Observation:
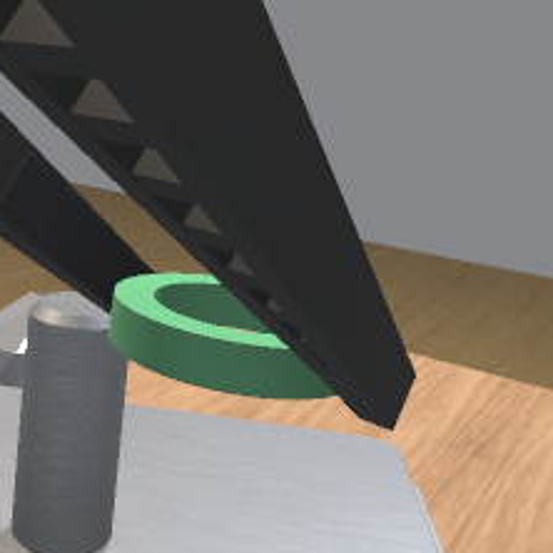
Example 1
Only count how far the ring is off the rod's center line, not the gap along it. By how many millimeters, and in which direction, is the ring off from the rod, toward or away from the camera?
22.4 mm toward the camera
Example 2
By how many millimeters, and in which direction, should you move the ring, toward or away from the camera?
22.4 mm away from the camera
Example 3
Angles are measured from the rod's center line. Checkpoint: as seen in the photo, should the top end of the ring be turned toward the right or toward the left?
left
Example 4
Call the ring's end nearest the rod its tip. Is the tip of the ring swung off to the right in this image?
No.
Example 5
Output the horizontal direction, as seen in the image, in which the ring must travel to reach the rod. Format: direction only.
left
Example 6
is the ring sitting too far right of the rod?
yes
